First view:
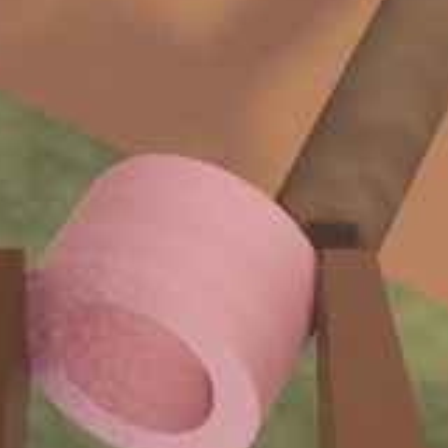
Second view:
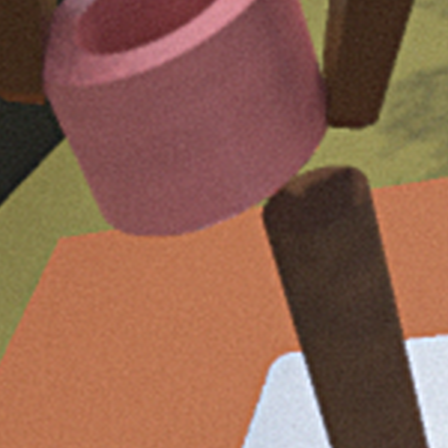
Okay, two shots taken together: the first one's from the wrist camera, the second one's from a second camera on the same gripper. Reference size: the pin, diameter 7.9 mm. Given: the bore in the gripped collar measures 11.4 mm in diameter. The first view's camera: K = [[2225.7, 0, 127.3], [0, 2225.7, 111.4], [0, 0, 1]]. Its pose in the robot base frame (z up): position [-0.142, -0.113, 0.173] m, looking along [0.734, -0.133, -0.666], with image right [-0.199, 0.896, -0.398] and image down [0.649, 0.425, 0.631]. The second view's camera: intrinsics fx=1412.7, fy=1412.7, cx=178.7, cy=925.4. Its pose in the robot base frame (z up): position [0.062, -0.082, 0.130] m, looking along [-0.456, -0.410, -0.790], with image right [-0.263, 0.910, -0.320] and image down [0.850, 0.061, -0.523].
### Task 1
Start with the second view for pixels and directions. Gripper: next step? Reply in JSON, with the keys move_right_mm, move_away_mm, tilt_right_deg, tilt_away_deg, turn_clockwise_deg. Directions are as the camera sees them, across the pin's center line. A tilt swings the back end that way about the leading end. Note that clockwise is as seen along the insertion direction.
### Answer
{"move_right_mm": 5.9, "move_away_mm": -1.9, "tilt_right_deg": 3, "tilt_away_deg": 0, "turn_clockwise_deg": 0}
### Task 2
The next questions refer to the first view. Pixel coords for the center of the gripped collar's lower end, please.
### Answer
(206, 254)
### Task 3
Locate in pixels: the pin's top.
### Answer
(317, 243)
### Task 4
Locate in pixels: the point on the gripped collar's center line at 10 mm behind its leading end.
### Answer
(139, 358)
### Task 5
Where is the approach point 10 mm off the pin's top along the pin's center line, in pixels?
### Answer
(263, 348)
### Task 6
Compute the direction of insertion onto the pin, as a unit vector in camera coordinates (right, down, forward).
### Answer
[0.40, -0.63, 0.67]
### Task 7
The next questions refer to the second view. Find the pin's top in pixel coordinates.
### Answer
(314, 199)
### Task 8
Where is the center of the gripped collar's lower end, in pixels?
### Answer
(213, 158)
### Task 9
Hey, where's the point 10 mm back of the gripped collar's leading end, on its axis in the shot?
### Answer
(159, 14)
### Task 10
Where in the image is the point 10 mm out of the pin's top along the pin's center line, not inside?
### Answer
(277, 58)
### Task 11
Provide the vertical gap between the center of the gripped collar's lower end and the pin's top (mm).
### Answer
4.5 mm
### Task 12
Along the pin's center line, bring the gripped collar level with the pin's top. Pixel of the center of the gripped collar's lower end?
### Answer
(232, 217)
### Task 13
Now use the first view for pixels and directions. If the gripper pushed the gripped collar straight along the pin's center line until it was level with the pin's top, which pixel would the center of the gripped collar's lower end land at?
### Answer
(231, 208)
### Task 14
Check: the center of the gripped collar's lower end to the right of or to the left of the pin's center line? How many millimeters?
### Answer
left, 6.1 mm
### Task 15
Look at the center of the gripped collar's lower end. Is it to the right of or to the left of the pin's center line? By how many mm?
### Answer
left, 6.1 mm
